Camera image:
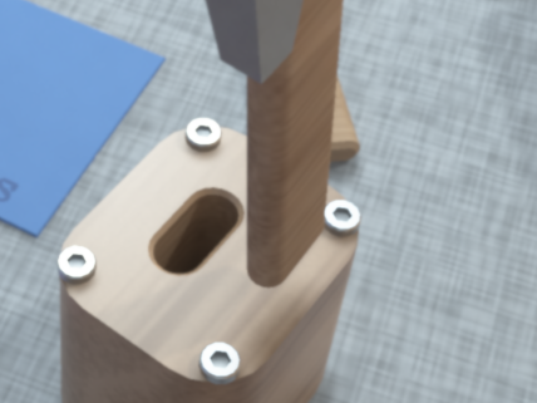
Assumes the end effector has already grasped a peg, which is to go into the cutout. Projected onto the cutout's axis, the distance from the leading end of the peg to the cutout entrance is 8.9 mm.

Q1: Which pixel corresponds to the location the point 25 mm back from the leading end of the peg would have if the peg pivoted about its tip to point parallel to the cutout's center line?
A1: (304, 154)

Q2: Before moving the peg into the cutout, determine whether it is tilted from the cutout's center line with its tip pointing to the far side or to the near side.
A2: far side

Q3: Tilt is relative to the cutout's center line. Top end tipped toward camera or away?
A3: toward

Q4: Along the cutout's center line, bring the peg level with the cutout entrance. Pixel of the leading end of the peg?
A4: (279, 280)

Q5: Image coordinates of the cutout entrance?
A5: (196, 230)

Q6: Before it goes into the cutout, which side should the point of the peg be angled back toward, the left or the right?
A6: It should be angled back toward the left.

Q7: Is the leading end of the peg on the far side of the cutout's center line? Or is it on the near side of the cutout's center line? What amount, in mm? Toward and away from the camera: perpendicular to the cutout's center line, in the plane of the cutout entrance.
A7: 7.3 mm to the near side

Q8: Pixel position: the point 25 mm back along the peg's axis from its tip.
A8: (289, 166)

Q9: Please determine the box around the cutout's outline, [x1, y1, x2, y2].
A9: [153, 191, 238, 271]

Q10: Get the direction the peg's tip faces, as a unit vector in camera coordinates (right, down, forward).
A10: [0.09, 0.62, 0.78]

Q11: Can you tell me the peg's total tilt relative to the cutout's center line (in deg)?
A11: 7.3
